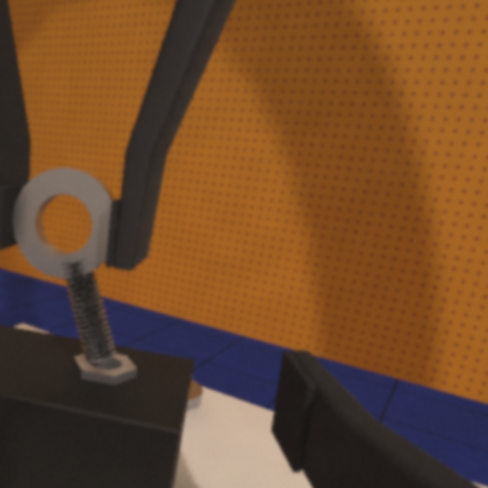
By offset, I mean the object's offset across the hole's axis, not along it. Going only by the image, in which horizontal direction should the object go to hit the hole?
Rightward
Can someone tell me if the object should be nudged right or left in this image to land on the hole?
It should be nudged right.
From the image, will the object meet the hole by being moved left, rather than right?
No
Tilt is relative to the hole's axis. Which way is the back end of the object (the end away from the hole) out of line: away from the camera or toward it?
Away from the camera
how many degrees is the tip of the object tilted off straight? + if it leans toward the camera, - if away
+6°
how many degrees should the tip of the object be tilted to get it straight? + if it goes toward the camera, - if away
-6°
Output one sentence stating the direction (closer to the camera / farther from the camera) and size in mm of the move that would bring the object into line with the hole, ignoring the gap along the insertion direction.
Move it 5 mm farther from the camera.
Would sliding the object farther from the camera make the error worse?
No
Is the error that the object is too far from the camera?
No
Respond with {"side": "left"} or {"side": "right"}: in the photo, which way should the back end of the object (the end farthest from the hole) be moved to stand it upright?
{"side": "right"}
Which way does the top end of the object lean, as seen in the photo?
Left
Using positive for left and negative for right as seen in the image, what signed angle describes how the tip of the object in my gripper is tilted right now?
-20°
